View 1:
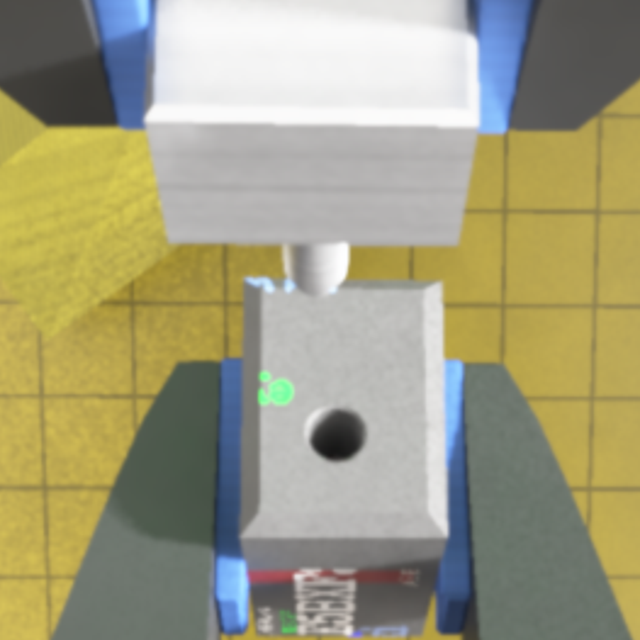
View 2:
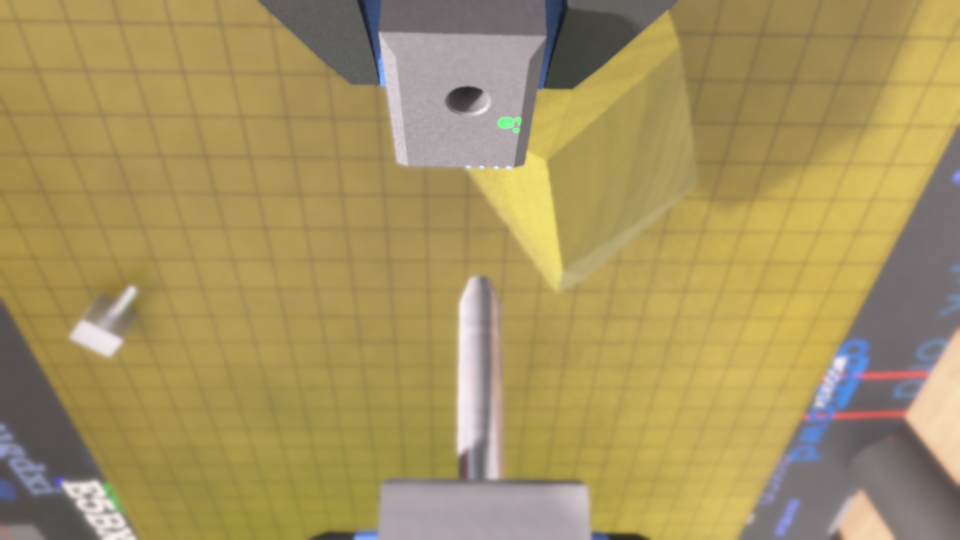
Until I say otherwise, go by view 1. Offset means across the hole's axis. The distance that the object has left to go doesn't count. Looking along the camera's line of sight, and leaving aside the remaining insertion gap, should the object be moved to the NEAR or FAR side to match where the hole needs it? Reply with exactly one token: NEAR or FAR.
NEAR
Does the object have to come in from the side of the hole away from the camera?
Yes
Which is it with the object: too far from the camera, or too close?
Too far from the camera, 4 mm.
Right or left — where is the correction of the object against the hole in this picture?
Right
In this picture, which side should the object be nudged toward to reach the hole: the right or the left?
It should be nudged toward the right.
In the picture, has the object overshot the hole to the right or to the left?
It has overshot to the left.
